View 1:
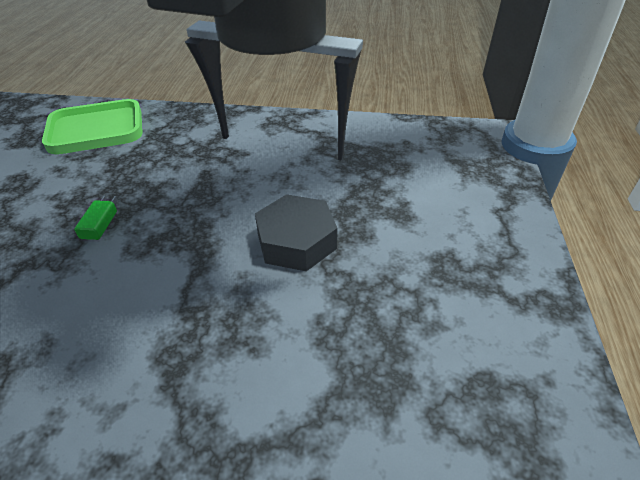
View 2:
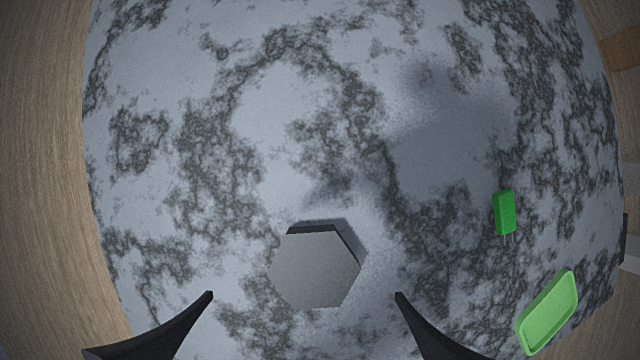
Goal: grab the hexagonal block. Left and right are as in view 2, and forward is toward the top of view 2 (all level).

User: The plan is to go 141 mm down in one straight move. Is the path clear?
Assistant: No
